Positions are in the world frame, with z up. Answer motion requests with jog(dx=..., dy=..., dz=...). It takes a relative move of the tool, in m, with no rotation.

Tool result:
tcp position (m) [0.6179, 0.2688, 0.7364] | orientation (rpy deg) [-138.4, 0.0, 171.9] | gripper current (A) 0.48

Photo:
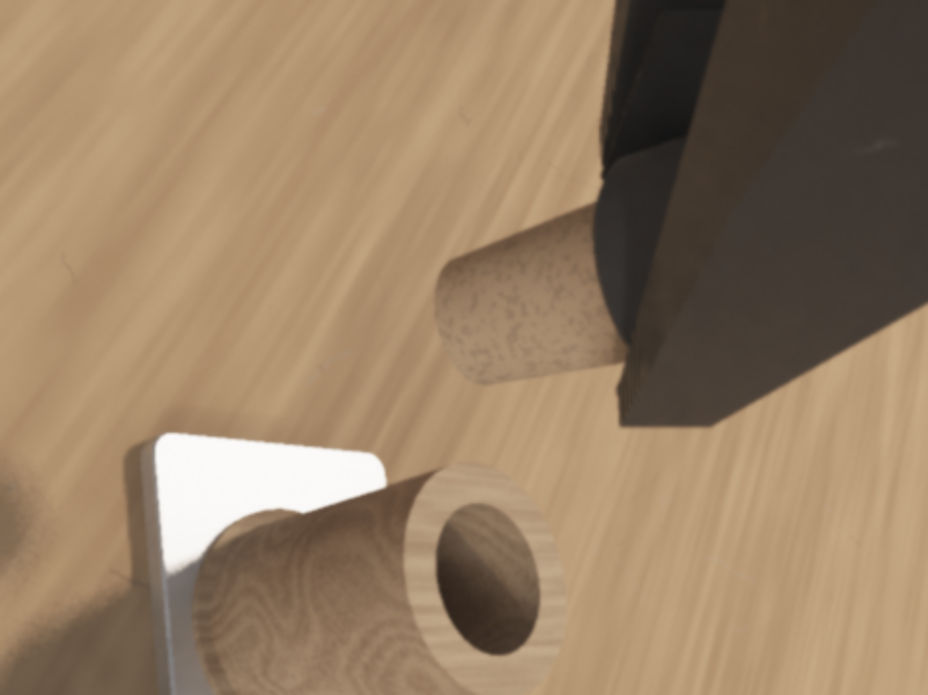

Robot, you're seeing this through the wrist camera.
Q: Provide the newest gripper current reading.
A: 0.48 A
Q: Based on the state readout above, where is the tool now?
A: [0.6179, 0.2688, 0.7364]
